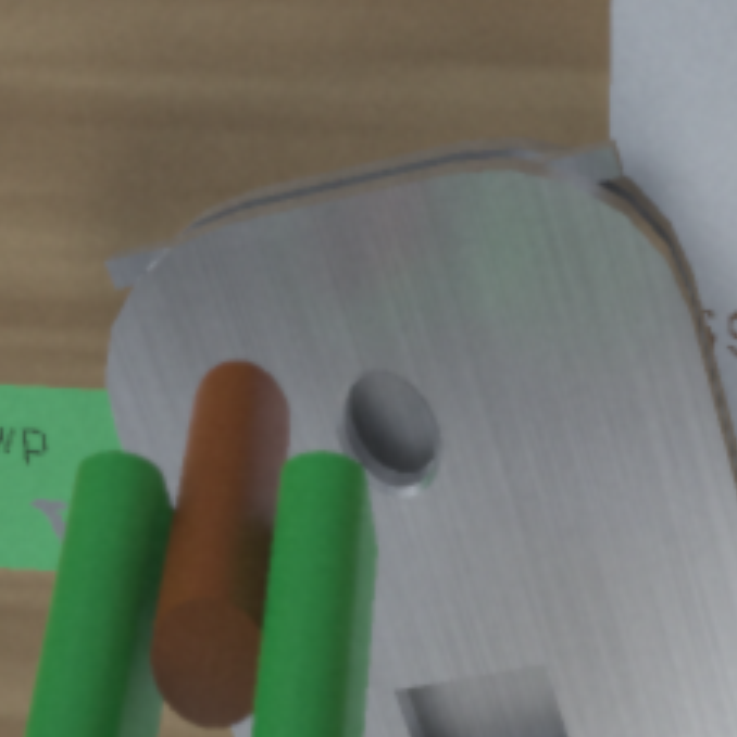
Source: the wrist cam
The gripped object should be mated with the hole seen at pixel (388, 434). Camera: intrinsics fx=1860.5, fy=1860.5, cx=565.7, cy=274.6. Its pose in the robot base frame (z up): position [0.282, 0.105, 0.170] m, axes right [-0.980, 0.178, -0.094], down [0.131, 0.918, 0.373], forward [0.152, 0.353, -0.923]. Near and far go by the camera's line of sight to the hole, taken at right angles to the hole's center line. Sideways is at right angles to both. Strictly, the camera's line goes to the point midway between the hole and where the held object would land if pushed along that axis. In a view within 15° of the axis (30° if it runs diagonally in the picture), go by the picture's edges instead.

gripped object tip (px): (241, 420)
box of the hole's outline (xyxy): [342, 376, 434, 491]
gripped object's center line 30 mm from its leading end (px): (211, 657)
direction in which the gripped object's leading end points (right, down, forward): [-0.08, -0.49, 0.87]
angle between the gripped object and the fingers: 21°
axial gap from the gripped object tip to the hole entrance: 20.3 mm
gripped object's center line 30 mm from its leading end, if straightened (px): (132, 610)
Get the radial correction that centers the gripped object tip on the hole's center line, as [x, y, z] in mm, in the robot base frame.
[-6.4, 12.5, 0.0]
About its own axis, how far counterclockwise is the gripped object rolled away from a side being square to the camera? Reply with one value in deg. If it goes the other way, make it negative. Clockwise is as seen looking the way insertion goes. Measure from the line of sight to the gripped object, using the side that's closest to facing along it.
10
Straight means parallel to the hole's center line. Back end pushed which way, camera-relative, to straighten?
Toward the camera.
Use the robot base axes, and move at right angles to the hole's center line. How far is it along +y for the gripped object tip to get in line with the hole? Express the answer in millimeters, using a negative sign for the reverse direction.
12.5
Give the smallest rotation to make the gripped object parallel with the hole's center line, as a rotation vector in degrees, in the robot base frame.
[9, 8, 0]
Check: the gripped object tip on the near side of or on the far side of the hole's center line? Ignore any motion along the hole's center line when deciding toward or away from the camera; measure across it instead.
near side
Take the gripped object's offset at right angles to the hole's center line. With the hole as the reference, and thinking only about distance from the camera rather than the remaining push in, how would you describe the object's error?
Closer to the camera than the target
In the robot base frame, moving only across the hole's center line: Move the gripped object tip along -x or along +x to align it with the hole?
-x
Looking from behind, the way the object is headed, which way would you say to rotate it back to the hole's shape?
Counterclockwise.
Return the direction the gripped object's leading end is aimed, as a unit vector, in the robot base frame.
[0.15, -0.16, -0.98]
